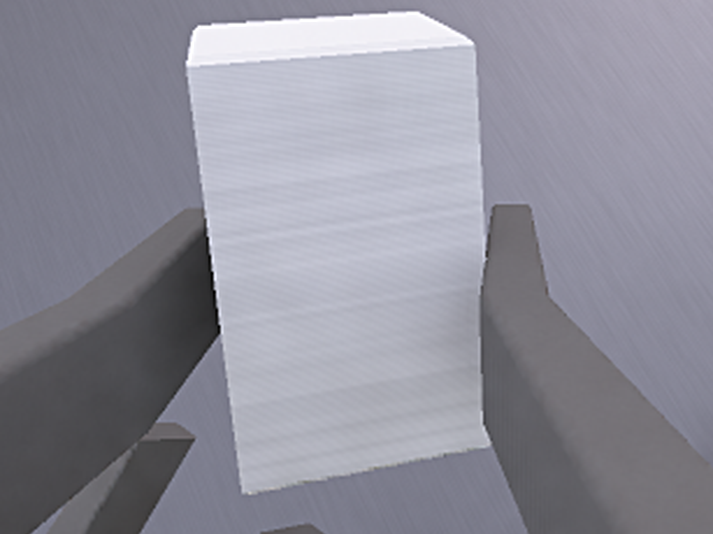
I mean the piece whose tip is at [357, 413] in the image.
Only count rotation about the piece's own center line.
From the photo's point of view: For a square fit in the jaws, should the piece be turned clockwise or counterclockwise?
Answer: Clockwise
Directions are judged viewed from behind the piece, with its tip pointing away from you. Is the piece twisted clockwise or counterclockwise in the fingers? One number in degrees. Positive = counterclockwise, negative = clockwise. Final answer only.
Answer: 17.4
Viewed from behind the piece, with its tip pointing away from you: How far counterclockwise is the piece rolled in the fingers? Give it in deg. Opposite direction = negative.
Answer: 17.4
